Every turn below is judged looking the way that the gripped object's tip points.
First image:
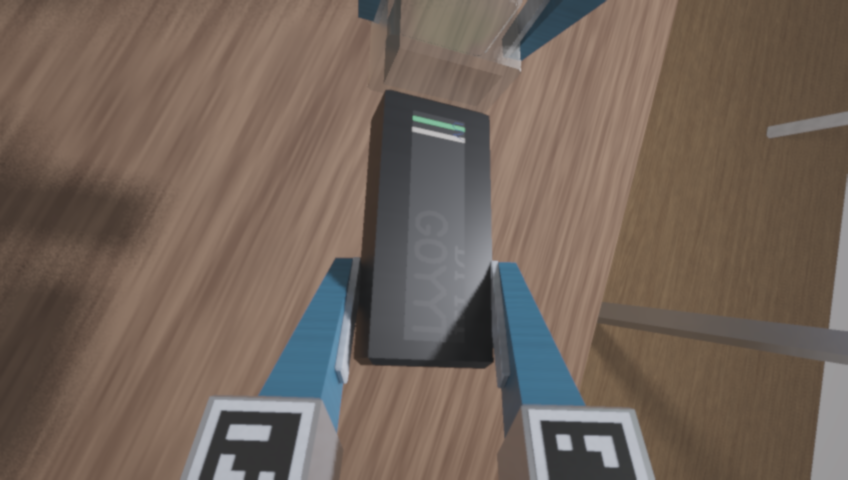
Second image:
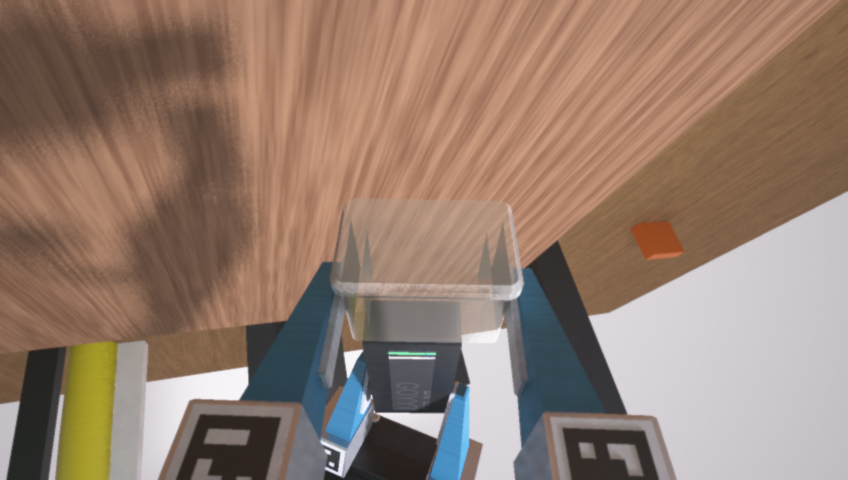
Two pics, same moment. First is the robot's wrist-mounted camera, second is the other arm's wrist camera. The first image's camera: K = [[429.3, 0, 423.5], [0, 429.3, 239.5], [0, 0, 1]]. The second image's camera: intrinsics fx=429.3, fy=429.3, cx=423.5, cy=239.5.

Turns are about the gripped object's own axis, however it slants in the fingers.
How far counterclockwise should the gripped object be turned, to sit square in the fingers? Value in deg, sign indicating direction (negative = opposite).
+21
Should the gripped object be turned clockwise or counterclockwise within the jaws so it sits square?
counterclockwise
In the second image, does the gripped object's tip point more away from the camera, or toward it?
toward
